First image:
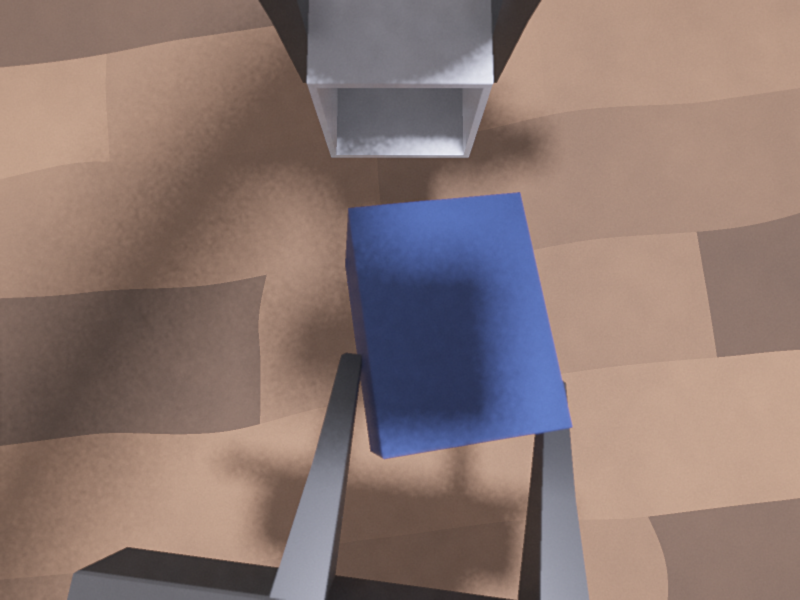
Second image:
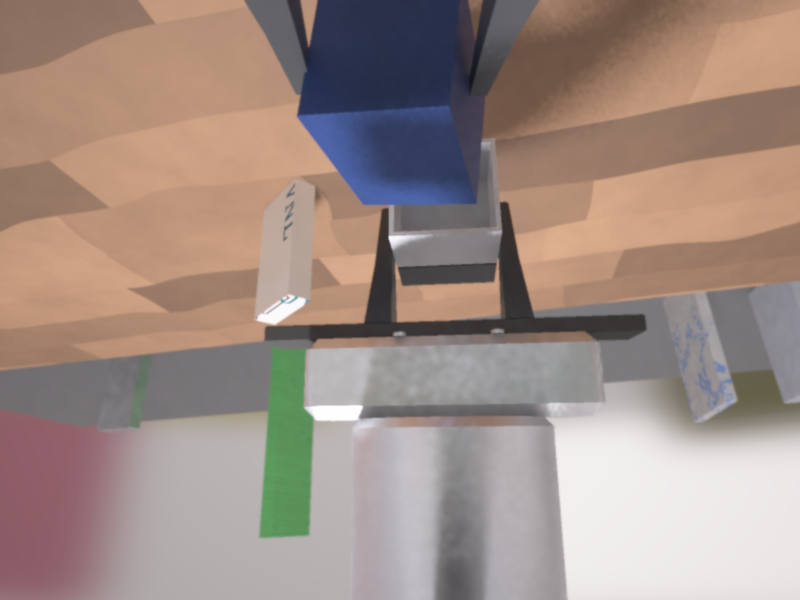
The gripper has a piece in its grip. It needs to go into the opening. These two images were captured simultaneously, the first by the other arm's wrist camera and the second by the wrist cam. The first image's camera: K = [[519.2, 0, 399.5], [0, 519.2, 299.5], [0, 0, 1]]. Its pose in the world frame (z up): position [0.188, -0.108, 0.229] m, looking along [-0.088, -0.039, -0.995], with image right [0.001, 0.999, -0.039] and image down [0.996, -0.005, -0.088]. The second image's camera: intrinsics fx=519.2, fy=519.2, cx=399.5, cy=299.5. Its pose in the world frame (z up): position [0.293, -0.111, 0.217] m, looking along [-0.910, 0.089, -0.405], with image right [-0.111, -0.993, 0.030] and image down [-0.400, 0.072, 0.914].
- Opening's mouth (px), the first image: (399, 126)
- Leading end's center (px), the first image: (422, 232)
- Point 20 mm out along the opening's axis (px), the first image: (399, 201)
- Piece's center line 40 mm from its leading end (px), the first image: (451, 403)
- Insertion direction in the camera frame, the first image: [0.00, -0.99, 0.13]
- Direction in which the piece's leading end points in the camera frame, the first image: [-0.15, -0.96, 0.23]
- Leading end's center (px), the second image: (424, 152)
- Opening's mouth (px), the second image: (443, 185)
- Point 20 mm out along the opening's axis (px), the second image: (441, 152)
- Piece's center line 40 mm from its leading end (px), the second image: (388, 67)
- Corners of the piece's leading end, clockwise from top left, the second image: (377, 106), (485, 99), (476, 204), (363, 205)
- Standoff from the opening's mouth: 29.8 mm
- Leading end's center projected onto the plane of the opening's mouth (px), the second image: (429, 202)
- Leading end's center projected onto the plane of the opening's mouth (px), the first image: (421, 112)

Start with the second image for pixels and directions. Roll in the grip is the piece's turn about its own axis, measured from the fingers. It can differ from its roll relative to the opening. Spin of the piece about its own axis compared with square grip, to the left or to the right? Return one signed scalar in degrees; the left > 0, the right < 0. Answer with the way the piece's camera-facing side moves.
7

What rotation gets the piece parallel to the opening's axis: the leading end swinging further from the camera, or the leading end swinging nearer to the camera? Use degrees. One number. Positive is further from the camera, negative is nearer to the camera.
-6

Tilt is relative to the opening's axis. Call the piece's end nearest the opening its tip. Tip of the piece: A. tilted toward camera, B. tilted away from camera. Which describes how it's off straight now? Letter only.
B

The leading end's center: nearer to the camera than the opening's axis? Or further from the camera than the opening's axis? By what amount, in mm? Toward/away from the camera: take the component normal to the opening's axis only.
Nearer, 6.8 mm

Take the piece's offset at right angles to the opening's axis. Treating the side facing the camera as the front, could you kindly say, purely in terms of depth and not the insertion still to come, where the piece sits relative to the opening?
In front of it

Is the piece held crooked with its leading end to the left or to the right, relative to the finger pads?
Right

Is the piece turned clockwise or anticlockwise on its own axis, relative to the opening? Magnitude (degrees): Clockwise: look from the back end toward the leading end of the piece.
Clockwise, 7 deg

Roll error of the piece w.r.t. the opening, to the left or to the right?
Left

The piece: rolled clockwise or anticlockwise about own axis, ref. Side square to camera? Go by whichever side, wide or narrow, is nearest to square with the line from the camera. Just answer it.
Clockwise
